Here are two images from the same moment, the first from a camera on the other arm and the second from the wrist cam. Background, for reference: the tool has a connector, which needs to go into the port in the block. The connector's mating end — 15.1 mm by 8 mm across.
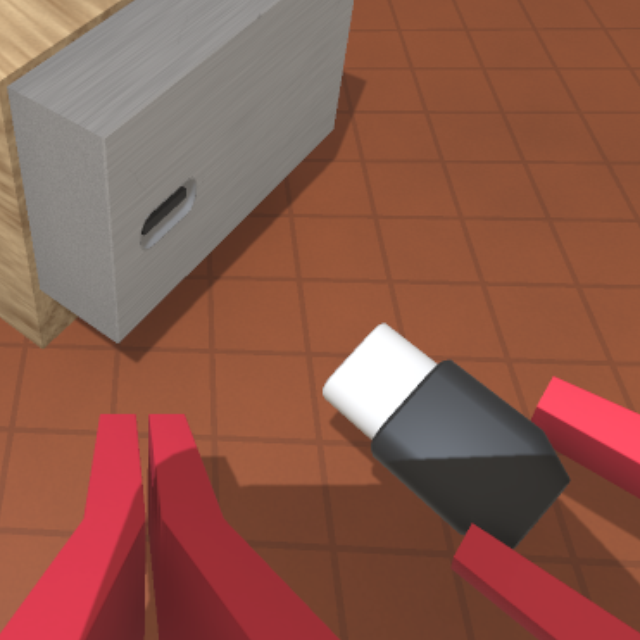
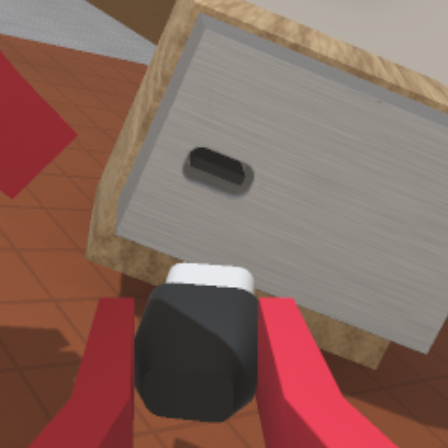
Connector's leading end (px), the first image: (354, 360)
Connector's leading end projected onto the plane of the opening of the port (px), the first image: (163, 246)
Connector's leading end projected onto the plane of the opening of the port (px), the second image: (198, 198)
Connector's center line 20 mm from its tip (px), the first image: (465, 452)
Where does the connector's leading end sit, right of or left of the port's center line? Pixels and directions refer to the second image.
Left
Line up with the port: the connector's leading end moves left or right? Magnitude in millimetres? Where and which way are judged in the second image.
5.4 mm right
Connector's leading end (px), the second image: (210, 285)
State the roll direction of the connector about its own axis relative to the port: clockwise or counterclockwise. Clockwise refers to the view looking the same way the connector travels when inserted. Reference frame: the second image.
Counterclockwise
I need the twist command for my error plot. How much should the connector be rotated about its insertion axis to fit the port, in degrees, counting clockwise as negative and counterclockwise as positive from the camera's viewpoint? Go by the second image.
-23°
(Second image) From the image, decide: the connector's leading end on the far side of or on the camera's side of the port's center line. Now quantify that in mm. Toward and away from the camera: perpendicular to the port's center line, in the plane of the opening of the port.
5.0 mm to the far side
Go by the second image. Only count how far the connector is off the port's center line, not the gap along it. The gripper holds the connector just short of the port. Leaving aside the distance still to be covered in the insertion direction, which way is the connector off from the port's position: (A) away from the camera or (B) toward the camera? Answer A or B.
A
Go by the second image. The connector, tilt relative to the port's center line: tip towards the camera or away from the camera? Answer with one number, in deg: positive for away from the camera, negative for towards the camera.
3
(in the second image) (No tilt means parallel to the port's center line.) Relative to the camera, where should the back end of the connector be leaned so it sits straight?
Away from the camera
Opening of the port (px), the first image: (169, 213)
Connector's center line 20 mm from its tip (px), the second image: (197, 347)
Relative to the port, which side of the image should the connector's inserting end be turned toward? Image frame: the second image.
Left
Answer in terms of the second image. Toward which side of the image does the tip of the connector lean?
Right
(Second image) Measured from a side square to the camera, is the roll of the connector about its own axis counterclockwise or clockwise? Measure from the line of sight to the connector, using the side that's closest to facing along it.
Counterclockwise
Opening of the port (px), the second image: (218, 172)
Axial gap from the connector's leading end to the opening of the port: 38.3 mm
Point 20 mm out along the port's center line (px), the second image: (226, 210)
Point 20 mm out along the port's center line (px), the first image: (264, 267)
